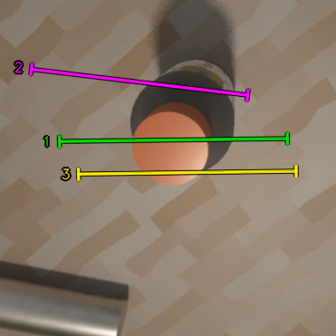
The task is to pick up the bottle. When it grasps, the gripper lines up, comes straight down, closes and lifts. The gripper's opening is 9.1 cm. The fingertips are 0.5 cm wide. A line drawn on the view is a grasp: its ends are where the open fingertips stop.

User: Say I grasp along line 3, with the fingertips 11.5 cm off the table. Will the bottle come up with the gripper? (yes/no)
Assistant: no
